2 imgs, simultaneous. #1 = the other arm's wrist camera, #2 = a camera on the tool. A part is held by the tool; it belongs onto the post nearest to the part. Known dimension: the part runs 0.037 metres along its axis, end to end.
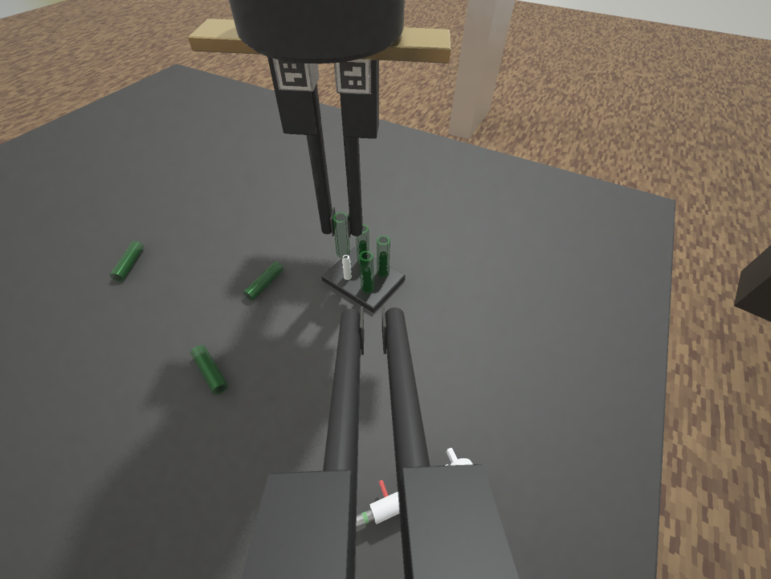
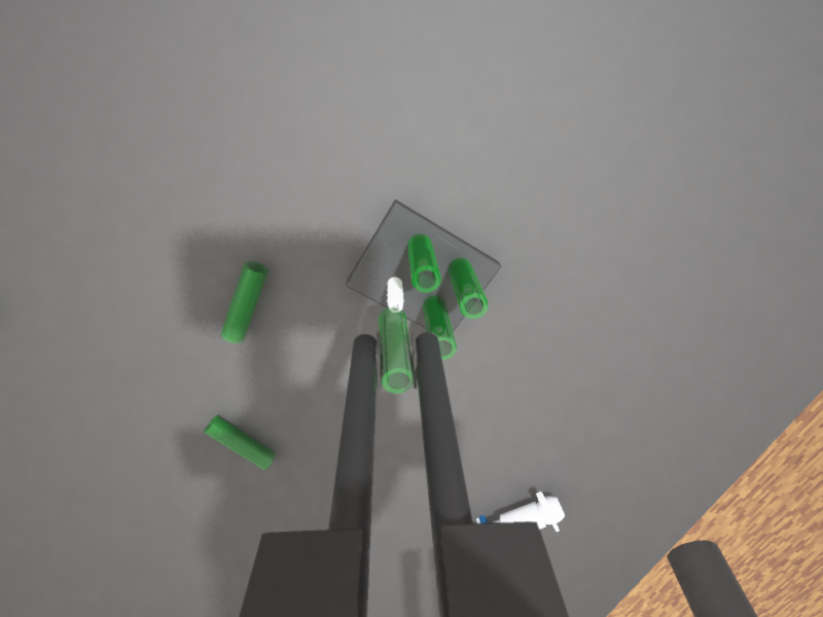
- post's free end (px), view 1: (345, 257)
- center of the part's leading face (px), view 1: (343, 253)
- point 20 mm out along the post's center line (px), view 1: (343, 238)
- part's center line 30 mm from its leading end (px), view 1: (341, 224)
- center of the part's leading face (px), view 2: (392, 318)
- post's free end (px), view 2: (395, 306)
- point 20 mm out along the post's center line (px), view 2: (396, 331)
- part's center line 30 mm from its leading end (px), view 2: (396, 366)
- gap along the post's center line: 6 mm
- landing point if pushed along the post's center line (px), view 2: (392, 310)
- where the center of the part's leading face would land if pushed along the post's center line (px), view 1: (343, 258)
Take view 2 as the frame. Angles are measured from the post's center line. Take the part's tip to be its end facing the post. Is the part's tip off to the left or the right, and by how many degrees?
The left, 2°
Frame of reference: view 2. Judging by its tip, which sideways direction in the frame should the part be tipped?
Right
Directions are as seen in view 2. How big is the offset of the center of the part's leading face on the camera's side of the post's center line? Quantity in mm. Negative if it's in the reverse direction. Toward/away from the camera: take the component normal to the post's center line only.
-2
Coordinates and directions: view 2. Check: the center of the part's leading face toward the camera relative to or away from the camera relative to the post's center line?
away
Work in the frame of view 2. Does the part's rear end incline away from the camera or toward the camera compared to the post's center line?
away
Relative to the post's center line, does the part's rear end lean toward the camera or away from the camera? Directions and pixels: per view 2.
away
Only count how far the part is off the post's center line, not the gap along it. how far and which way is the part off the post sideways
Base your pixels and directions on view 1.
2 mm left
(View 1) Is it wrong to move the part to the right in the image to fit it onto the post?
No
